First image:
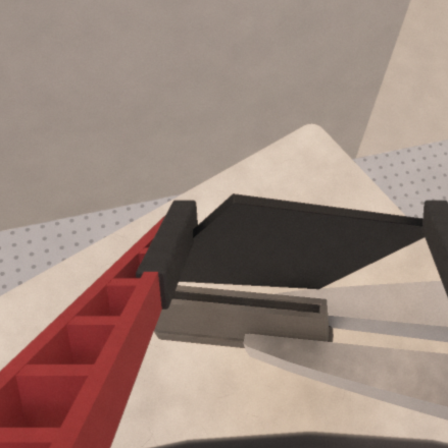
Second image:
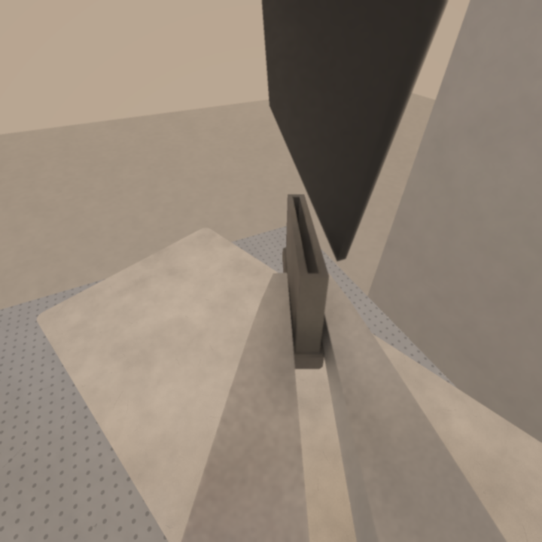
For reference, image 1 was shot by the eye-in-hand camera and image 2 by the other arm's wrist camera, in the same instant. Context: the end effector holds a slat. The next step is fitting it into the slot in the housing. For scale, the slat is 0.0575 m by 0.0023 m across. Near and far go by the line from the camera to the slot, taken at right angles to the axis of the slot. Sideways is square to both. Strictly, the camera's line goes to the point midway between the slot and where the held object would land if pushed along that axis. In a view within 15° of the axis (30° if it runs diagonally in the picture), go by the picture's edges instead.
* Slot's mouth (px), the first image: (232, 299)
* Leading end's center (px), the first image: (237, 281)
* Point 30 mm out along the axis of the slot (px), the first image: (216, 256)
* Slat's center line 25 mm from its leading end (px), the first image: (275, 257)
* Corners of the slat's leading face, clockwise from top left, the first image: (145, 272), (317, 282), (318, 289), (145, 280)
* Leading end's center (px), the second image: (302, 172)
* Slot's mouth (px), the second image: (302, 224)
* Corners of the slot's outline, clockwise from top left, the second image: (292, 195), (299, 195), (319, 272), (307, 272)
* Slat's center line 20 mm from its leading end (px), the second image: (305, 107)
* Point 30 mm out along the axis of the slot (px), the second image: (309, 121)
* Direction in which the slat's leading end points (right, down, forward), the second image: [0.06, 0.40, 0.92]
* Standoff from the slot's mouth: 18 mm
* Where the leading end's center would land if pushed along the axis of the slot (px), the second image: (298, 230)
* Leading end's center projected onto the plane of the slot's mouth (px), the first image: (245, 305)
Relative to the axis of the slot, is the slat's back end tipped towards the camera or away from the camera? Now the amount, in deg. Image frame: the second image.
34 degrees towards
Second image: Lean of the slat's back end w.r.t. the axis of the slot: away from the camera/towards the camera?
Towards
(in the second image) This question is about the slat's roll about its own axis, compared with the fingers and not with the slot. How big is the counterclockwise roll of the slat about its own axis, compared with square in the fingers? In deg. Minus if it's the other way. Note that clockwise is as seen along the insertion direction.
+6
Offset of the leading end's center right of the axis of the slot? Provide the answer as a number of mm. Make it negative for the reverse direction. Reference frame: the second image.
-1
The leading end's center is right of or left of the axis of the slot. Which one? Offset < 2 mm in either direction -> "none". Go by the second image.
none
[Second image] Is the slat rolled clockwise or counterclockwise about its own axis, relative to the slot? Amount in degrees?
15 degrees counterclockwise
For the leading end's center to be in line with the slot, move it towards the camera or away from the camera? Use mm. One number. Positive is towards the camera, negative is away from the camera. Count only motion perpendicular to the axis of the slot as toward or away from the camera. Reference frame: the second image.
-5
